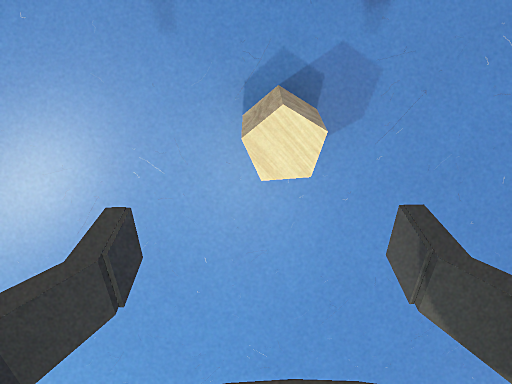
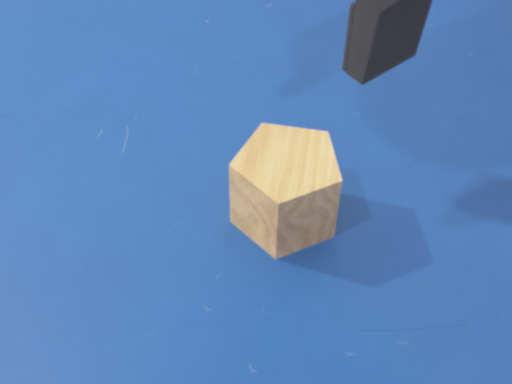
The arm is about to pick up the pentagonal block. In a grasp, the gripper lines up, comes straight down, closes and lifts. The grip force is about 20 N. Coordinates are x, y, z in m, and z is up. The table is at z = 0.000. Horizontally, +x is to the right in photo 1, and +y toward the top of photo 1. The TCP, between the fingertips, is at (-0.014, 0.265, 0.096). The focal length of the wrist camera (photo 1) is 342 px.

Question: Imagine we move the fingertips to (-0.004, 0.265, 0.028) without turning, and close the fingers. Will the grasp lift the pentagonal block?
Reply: Yes
